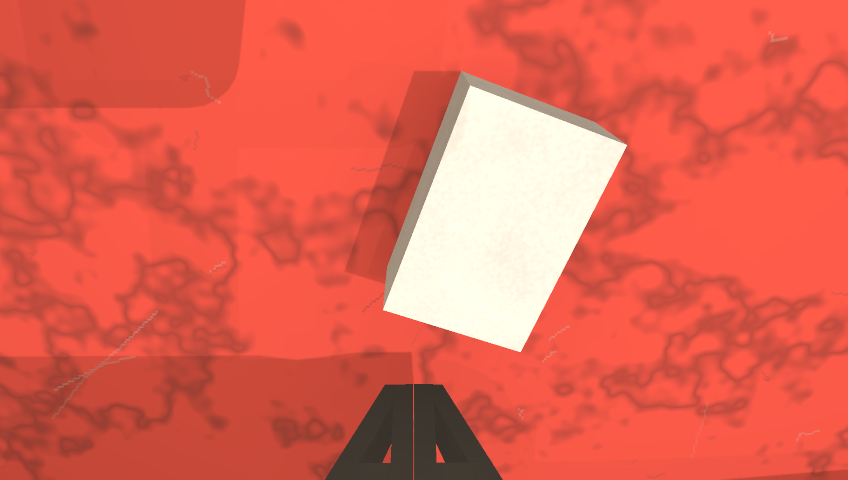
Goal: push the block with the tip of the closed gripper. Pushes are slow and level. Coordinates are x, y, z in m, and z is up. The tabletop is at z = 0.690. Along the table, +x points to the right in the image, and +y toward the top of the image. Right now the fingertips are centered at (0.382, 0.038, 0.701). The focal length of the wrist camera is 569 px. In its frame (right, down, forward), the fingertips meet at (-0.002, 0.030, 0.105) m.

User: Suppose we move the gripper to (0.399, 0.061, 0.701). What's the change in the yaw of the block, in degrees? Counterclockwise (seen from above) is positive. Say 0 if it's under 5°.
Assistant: 23

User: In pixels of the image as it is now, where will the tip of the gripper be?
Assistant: (511, 289)
